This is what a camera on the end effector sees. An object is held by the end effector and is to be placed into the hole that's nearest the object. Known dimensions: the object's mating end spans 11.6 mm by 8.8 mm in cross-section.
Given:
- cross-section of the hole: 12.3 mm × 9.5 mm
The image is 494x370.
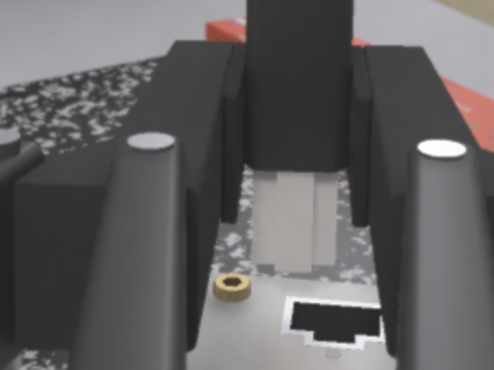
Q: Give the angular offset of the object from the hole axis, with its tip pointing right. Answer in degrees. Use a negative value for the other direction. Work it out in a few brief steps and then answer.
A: Tip at x=293, y=255
30 mm back along its center line: x=298, y=50
If it were straight, that would be at x=302, y=52
The difference has a component of 4.0 px left
At about 7.33 px/mm, that's 4.0 / 7.33 = 0.5 mm
Its rear end leans asin(0.5 / 30) = 1° that way, so its tip points right
Final answer: 1
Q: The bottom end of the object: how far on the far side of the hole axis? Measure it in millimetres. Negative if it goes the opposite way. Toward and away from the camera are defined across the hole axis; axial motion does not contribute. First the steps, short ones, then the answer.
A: Tip at x=293, y=255, hole at x=335, y=319
Gap along the axis ≈ 6.5 mm
Pushed straight in, it lands at x=291, y=297
Its miss has a component of 19.1 px to the far side
Scale that way ≈ 3.81 px/mm
Offset = 19.1 / 3.81 = 5.0 mm
Final answer: 5.0
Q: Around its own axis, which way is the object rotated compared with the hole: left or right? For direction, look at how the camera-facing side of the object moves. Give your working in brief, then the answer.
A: Across its tip, its midline runs from x=252, y=254 to x=334, y=256
Matched to the hole, that would run from x=252, y=252 to x=334, y=257
So it's rolled about 4° right
Final answer: right
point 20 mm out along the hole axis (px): x=343, y=184
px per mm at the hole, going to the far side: 3.9
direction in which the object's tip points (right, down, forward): [-0.03, 0.98, 0.17]
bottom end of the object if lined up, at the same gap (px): x=338, y=275
